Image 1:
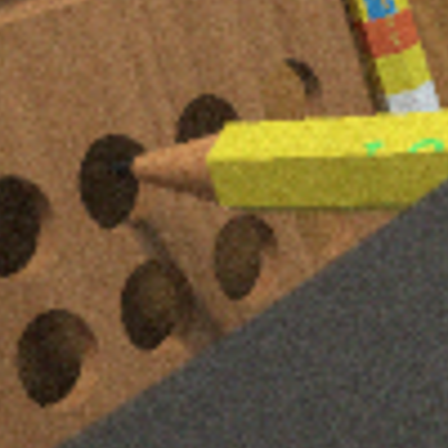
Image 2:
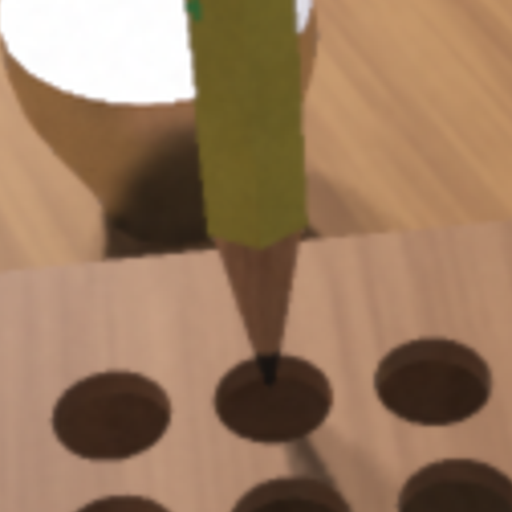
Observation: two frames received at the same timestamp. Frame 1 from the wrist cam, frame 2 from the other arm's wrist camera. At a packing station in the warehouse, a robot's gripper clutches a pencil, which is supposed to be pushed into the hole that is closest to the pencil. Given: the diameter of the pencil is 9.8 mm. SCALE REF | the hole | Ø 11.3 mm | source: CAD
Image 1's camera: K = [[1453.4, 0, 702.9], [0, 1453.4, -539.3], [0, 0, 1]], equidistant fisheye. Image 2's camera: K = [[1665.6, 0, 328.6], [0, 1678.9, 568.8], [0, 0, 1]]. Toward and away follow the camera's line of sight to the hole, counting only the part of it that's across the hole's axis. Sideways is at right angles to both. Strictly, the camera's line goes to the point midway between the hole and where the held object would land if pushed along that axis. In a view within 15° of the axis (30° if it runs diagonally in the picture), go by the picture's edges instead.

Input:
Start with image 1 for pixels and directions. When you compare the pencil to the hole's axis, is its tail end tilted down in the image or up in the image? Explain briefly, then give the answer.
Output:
Leading end at (113, 168)
30 mm back along its center line: (308, 167)
If it were straight, that would be at (311, 176)
The difference has a component of 8.7 px up in the image
At about 10.09 px/mm, that's 8.7 / 10.09 = 0.9 mm
Its tail end leans asin(0.9 / 30) = 2° that way, so its leading end points down in the image
Final answer: up
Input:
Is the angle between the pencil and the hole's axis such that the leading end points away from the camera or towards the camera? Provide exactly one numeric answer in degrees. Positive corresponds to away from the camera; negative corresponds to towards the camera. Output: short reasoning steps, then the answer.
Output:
If it were straight, the pencil would be seen about 39° from end-on
It's seen about 39° from end-on
Its tail end leans 39 - 39 = 0°
Final answer: 0
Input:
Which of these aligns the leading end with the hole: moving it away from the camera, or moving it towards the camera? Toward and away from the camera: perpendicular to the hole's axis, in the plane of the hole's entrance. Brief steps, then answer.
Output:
Image 1: leading end at (113, 168), hole at (118, 183)
Image 2: leading end at (269, 382), hole at (273, 397)
Let g be the gap along the axis, d the offset away from image 1's camera, and s the offset downward in image 1
s ≈ -1.6 mm
In image 1 it looks -0.5 mm out along the axis: 0.64 g + 0.77 d + 0.01 s = -0.5
In image 2 it looks 1.5 mm out along the axis: 0.67 g - 0.24 d - 0.7 s = 1.5
Solving: g = 0.3 mm, d = -0.8 mm
Final answer: away
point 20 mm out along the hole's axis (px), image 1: (244, 190)
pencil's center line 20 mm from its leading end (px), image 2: (256, 216)
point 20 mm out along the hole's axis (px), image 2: (261, 237)
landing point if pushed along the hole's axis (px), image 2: (269, 383)
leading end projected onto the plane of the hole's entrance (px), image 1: (112, 168)
